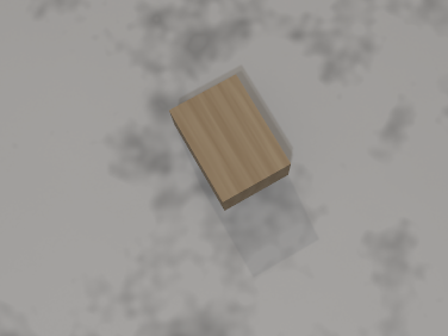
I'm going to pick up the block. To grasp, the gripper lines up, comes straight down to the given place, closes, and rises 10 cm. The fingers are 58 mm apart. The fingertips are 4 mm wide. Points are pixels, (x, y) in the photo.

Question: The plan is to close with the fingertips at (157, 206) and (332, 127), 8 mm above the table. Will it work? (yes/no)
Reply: yes
